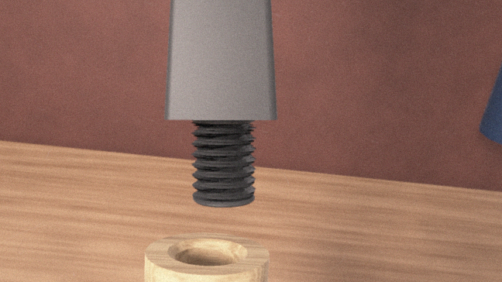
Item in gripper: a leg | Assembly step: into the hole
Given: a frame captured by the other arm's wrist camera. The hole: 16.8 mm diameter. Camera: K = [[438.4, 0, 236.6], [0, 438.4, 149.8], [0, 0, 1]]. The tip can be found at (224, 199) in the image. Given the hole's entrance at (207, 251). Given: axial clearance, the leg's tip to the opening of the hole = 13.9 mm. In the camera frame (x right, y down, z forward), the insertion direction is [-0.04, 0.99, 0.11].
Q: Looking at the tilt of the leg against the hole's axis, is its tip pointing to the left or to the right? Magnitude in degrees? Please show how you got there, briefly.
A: Tip at (224, 199)
30 mm back along its center line: (223, 77)
If it were straight, that would be at (229, 77)
The difference has a component of 5.6 px to the left
At about 4.17 px/mm, that's 5.6 / 4.17 = 1.3 mm
Its rear end leans asin(1.3 / 30) = 2° that way, so its tip points to the right
Final answer: 2 degrees right
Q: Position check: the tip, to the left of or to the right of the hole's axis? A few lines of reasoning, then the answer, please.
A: Tip at (224, 199), hole at (207, 251)
Gap along the axis ≈ 13.9 mm
Pushed straight in, it lands at (221, 254)
Its miss has a component of 14.1 px to the right
Scale that way ≈ 3.94 px/mm
Offset = 14.1 / 3.94 = 3.6 mm
Final answer: Right
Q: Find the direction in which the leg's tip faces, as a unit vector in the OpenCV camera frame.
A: [0.00, 0.99, 0.14]
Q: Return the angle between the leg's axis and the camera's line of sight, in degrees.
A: 76
